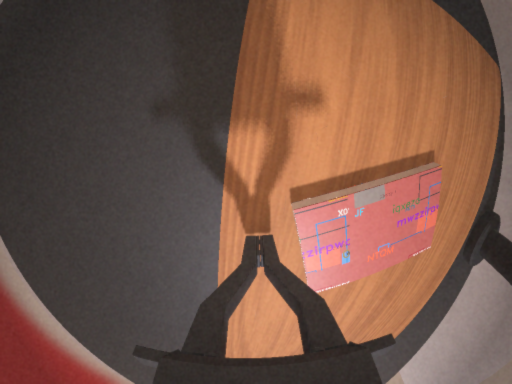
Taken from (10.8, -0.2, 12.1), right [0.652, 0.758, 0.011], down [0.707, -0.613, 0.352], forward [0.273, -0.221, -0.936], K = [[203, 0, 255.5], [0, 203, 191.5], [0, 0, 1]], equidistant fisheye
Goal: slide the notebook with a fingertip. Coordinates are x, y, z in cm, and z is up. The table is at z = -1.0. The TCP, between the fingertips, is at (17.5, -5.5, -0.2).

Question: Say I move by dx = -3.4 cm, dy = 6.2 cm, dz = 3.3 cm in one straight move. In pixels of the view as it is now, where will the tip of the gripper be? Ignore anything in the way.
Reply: (315, 161)

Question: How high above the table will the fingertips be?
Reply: 4.0 cm

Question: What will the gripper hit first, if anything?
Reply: Nothing

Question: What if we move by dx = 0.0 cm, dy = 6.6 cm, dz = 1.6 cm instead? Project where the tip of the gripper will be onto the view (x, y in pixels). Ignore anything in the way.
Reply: (343, 194)
